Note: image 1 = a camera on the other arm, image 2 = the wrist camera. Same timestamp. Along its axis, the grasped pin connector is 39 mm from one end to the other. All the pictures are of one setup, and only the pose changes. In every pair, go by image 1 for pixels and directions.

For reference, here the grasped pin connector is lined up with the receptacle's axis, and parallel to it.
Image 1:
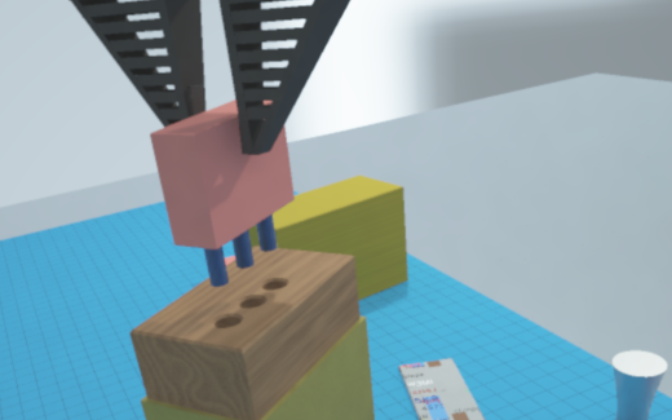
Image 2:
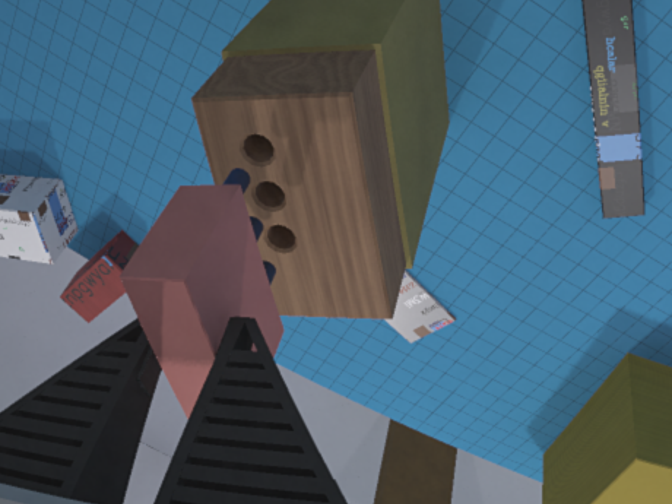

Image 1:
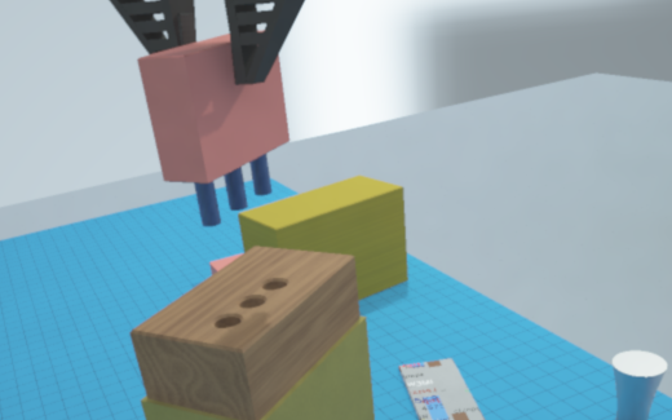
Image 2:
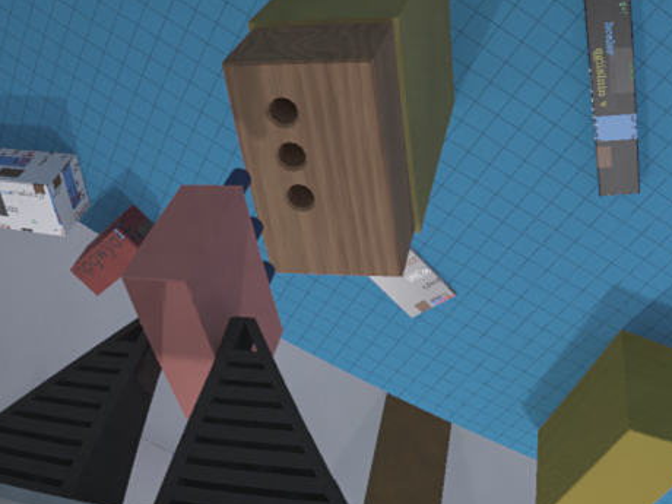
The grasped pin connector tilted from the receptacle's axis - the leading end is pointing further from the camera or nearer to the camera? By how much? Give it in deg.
0 degrees

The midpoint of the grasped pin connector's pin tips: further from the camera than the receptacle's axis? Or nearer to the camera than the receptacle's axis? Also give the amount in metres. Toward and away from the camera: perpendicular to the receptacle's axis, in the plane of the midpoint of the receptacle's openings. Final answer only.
0.000 m

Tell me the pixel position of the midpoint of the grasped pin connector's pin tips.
(238, 207)

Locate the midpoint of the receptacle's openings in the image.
(251, 301)

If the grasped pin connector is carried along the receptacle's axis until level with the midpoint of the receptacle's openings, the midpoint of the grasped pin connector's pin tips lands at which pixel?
(254, 300)

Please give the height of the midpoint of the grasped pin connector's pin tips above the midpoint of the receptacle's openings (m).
0.027

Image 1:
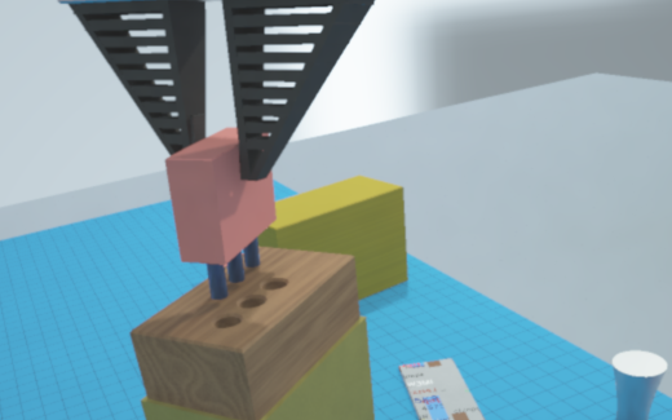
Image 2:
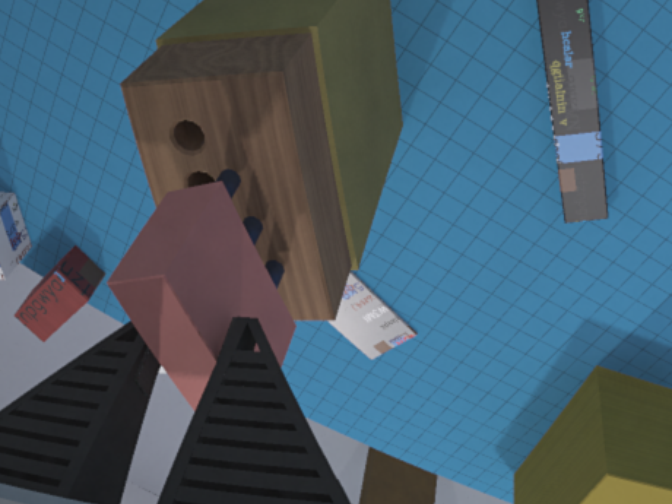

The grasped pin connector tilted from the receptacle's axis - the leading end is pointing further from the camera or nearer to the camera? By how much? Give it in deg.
0 degrees

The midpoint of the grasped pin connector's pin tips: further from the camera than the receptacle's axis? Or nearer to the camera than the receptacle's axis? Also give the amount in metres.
0.013 m further

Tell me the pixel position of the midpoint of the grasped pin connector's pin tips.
(236, 279)

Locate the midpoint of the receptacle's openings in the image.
(251, 301)

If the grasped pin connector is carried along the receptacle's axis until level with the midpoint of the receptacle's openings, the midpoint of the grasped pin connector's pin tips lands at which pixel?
(237, 284)

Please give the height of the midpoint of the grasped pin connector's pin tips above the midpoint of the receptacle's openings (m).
0.001

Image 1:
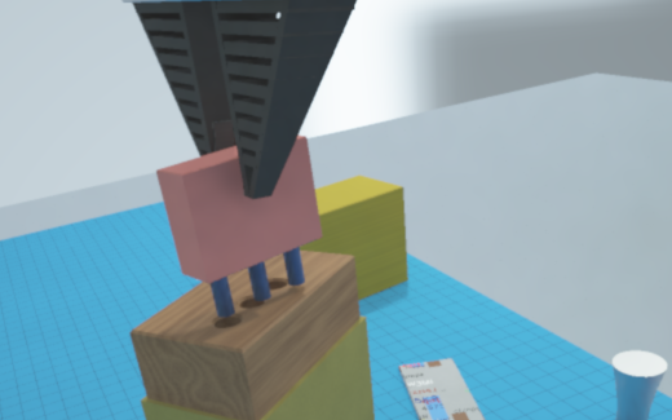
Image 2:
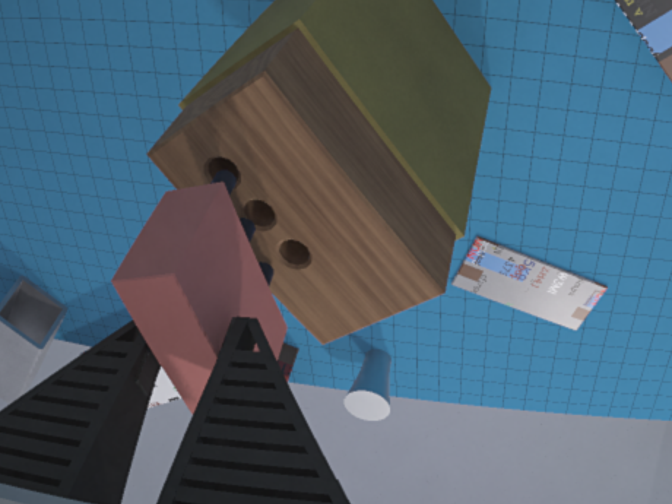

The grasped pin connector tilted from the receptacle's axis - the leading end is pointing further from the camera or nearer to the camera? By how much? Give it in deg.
3 degrees nearer

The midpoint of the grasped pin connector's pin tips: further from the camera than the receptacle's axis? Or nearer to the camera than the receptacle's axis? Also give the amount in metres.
0.002 m nearer

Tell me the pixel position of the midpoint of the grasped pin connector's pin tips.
(262, 297)

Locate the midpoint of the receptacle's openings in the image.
(251, 301)

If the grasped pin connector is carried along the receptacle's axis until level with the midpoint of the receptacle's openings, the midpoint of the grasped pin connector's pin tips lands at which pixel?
(263, 302)

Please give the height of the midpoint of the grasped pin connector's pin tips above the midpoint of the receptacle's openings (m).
0.001

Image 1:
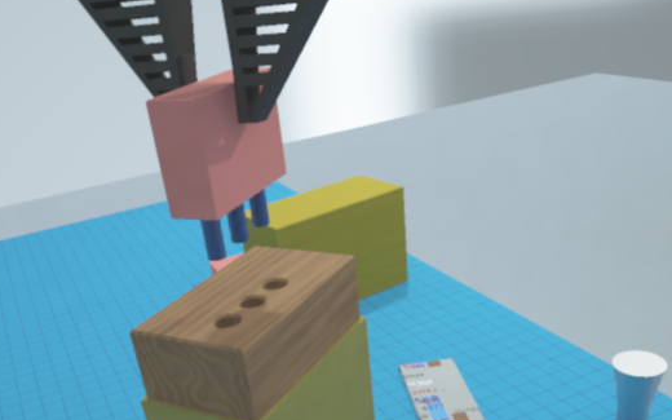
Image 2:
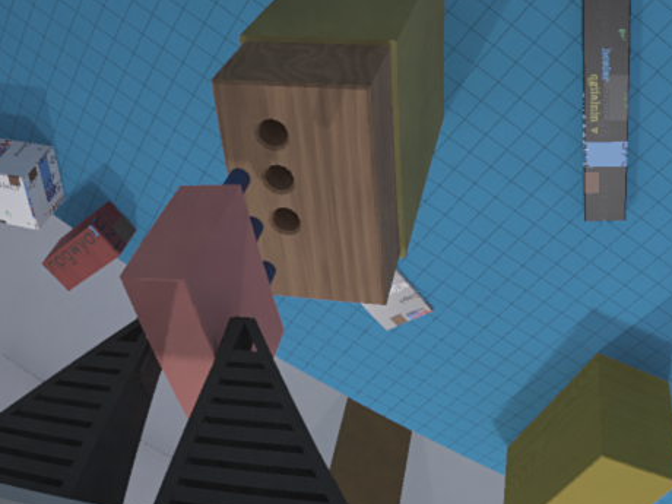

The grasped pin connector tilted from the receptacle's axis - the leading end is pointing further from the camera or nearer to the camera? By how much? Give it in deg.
0 degrees

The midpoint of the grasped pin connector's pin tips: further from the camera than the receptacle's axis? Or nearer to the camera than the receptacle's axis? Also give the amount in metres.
0.000 m

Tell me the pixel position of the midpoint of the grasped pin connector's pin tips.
(240, 240)

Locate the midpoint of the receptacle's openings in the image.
(251, 301)

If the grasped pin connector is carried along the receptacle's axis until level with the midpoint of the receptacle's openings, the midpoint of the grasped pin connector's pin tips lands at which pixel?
(251, 301)

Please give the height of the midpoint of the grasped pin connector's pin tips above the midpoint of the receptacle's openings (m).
0.018
